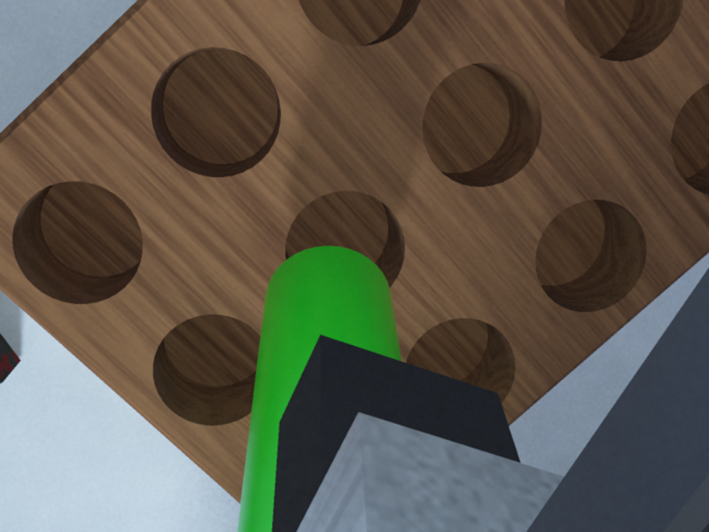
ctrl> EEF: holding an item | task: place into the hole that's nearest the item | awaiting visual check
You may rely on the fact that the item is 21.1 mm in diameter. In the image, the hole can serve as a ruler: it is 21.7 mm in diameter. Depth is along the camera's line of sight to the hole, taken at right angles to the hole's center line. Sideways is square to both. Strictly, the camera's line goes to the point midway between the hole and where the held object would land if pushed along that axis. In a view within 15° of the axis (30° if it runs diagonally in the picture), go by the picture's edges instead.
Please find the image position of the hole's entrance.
[345, 250]

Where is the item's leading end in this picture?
[328, 296]

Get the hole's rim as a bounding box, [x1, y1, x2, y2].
[285, 191, 404, 307]

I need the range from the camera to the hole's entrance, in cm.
14.4 cm

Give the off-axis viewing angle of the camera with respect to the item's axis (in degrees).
30 degrees

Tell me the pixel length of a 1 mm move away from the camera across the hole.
5.4

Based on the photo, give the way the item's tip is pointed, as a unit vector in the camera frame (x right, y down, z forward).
[-0.04, -0.46, 0.89]

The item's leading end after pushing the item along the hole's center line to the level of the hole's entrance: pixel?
[323, 282]

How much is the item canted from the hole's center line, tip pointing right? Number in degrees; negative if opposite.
9

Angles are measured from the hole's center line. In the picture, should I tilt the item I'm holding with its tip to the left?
Yes

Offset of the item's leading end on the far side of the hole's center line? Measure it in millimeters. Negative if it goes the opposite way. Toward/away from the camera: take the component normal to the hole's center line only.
4.0

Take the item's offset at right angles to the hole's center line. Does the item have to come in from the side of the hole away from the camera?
Yes

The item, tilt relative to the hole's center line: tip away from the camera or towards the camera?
towards

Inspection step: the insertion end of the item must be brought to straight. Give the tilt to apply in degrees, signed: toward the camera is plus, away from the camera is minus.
-11°
